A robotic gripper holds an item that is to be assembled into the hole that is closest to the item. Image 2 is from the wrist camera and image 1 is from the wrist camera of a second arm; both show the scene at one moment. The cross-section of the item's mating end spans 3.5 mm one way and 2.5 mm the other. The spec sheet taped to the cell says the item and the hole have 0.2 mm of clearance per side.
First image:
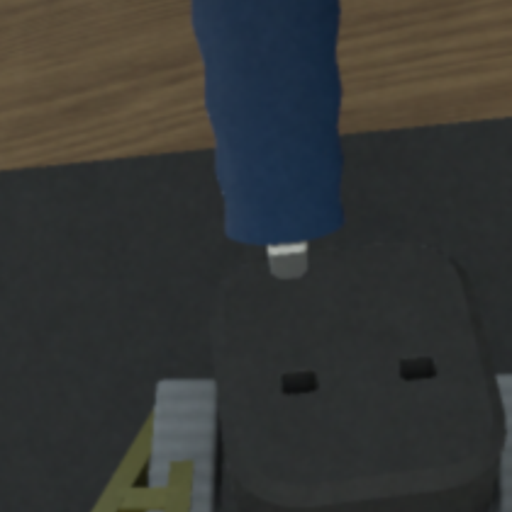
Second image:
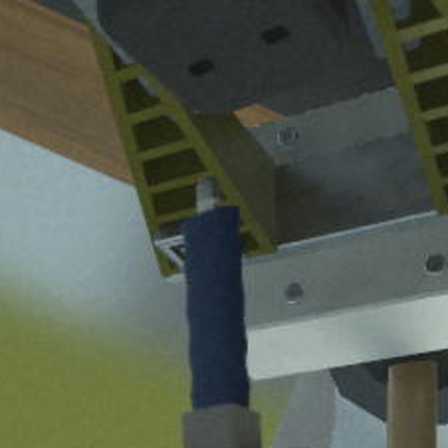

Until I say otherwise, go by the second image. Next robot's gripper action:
It's lined up and straight, so push it straight in.

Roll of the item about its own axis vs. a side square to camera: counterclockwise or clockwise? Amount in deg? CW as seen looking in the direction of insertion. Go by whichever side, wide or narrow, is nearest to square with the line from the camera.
Hard to tell from this view: somewhere between 9.0° counterclockwise and 42.0° counterclockwise. A closer look or another angle would help.

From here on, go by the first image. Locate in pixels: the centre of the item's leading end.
(289, 271)

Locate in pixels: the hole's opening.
(299, 381)

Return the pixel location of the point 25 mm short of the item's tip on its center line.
(269, 41)

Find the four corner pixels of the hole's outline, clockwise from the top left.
(279, 372), (315, 368), (318, 390), (282, 394)

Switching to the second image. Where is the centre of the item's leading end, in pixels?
(208, 178)

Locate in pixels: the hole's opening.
(201, 68)

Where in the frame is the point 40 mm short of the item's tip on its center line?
(222, 430)

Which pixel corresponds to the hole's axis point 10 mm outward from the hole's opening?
(205, 129)

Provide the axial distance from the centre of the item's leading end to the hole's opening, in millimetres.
17.9 mm

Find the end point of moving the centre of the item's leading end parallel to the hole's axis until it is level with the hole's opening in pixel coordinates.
(201, 67)

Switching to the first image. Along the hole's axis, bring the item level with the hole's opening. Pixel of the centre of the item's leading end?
(299, 381)
